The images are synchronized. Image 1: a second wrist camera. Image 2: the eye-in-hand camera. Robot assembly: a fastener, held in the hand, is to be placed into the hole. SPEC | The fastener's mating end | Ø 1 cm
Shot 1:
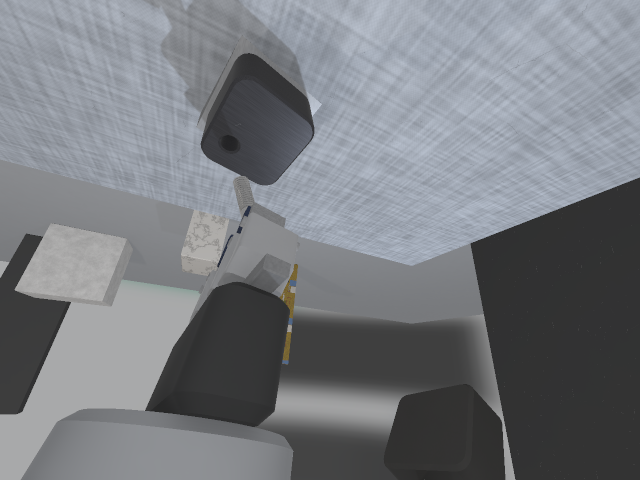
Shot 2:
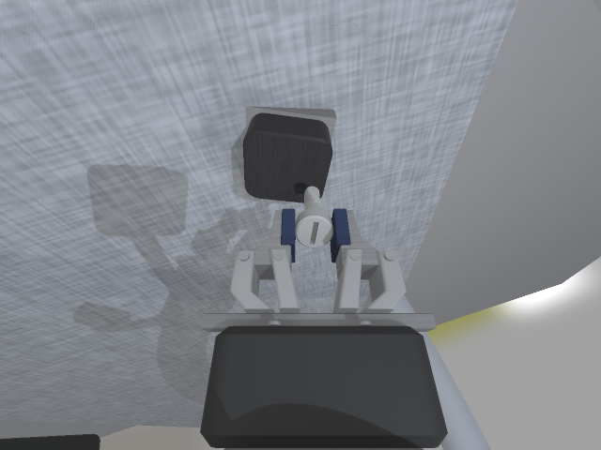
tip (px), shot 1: (241, 181)
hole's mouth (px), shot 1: (229, 144)
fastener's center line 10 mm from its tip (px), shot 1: (244, 193)
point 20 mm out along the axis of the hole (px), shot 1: (226, 164)
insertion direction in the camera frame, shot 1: [-0.11, -0.81, 0.57]
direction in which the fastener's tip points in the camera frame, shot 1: [-0.31, -0.84, 0.45]
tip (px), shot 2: (311, 192)
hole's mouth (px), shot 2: (300, 189)
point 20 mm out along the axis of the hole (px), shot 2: (300, 206)
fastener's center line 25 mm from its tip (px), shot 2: (312, 209)
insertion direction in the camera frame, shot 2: [0.01, -0.72, 0.69]
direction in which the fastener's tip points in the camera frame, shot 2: [0.03, -0.54, 0.84]
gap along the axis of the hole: 20.0 mm
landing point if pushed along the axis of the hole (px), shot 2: (311, 176)
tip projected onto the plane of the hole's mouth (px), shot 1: (242, 161)
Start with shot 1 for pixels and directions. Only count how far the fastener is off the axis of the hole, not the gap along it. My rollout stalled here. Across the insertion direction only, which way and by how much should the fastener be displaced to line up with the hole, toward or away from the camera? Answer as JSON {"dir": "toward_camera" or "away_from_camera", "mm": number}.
{"dir": "toward_camera", "mm": 10.4}
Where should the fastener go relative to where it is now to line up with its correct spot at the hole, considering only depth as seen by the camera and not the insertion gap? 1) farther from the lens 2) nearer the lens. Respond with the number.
2
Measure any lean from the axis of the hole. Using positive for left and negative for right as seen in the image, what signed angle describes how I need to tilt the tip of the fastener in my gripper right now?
-13°
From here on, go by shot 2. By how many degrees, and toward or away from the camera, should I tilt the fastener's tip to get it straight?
14 degrees, toward the camera.
